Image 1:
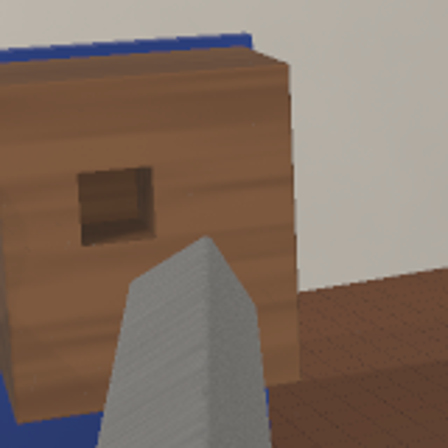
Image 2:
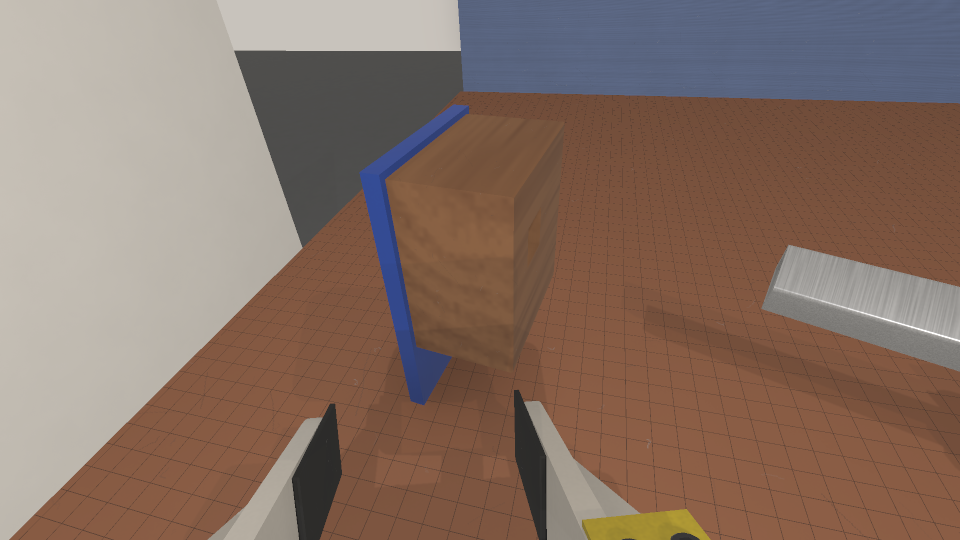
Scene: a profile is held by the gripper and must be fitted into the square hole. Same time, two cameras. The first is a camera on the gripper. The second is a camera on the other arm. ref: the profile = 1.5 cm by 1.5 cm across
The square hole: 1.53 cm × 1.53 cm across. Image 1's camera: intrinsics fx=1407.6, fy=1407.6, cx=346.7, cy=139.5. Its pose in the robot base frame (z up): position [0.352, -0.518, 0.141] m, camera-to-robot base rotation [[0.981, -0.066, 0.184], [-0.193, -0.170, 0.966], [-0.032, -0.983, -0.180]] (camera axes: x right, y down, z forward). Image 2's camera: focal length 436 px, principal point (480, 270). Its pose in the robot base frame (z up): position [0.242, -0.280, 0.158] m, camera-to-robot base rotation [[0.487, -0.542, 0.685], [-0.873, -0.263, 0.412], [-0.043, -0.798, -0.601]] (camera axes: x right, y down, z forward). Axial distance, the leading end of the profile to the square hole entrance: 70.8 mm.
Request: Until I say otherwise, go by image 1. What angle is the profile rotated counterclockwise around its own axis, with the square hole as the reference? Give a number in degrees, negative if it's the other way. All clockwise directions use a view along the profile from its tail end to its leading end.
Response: 29
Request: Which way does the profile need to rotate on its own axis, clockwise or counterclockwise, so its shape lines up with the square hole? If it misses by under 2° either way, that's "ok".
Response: Clockwise
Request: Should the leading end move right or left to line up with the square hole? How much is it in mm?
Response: Right, 0.1 mm
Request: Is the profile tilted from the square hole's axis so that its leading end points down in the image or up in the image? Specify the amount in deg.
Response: 0°
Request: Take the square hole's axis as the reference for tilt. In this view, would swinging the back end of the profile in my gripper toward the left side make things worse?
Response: Yes
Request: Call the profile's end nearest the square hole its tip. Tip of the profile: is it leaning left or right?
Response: Right.
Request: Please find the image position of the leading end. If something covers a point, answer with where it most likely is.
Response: (193, 297)
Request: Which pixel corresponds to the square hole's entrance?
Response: (117, 206)
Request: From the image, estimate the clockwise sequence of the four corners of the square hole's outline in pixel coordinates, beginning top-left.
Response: (77, 173), (152, 166), (156, 238), (82, 246)
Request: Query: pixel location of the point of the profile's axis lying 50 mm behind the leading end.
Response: (188, 413)
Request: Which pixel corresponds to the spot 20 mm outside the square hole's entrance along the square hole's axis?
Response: (135, 227)
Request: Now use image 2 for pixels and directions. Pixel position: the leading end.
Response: (774, 277)
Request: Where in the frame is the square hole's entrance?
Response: (534, 237)
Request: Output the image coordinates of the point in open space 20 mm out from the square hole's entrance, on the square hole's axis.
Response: (594, 247)
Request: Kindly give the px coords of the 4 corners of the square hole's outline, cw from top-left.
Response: (541, 206), (539, 244), (527, 268), (528, 229)
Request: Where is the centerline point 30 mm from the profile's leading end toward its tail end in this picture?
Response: (910, 316)
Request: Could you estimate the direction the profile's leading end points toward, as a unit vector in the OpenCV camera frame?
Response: [-0.82, -0.31, 0.48]
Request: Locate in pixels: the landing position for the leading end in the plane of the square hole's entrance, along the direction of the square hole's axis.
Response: (534, 237)
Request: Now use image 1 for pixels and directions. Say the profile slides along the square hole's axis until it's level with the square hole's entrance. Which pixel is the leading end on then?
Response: (116, 206)
